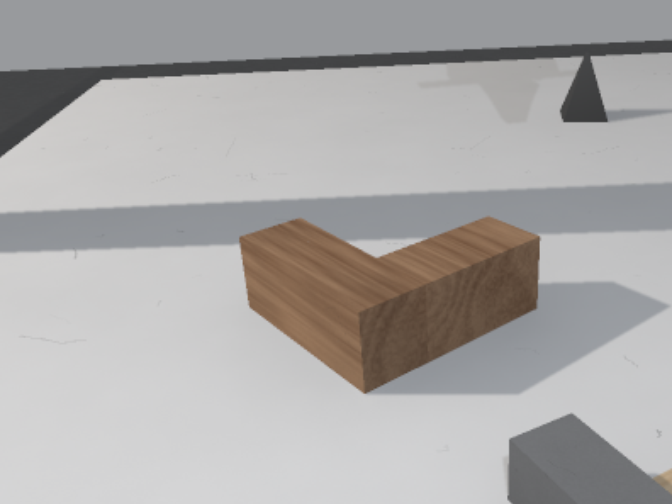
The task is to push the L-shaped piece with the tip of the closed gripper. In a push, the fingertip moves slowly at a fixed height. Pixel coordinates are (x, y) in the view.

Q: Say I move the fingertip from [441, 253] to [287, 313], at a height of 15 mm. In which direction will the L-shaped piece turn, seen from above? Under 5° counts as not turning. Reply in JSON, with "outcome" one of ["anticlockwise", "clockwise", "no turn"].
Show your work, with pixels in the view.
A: In the view, it goes mostly left.
The center of mass is at [384, 291].
The push's line passes above the center of mass.
Pushing left, above the center of mass, turns it counterclockwise.
Answer: {"outcome": "anticlockwise"}
